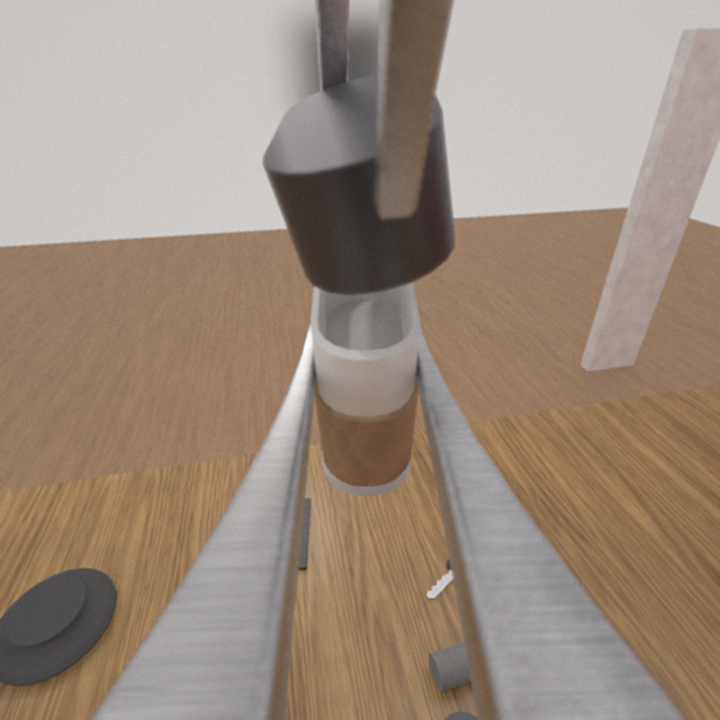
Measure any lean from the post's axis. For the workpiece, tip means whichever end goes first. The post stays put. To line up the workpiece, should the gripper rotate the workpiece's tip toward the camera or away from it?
Rotate the tip 2° away from the camera.
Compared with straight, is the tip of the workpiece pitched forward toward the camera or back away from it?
The tip is pitched forward toward the camera.
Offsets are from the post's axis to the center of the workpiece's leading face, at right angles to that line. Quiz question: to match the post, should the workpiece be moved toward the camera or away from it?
Toward it
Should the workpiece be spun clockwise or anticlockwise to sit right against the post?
anticlockwise
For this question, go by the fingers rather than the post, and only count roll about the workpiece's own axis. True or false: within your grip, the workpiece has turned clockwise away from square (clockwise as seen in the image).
True
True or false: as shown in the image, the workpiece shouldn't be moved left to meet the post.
False
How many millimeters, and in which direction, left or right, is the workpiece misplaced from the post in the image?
3.5 mm, right
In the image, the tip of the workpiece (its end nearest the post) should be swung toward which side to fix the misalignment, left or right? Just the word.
left
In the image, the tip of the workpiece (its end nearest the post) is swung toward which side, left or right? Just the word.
right
